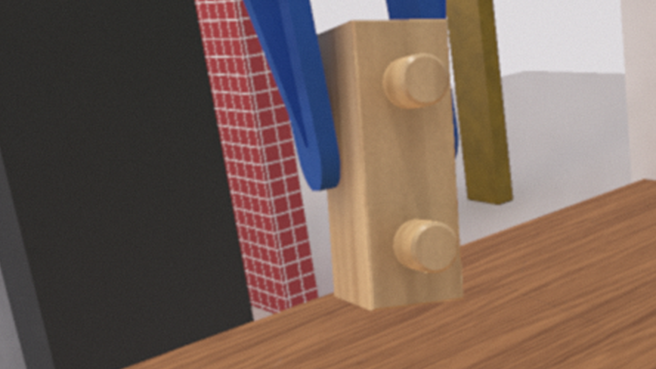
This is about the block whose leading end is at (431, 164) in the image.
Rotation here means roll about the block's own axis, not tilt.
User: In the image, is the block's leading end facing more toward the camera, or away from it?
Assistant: toward

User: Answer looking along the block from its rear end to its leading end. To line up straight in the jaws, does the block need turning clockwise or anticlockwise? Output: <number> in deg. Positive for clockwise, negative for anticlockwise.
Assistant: 7

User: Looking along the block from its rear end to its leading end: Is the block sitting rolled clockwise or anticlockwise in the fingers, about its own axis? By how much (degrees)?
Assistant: 7 deg anticlockwise

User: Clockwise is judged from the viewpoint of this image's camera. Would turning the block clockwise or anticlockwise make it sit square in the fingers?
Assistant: anticlockwise
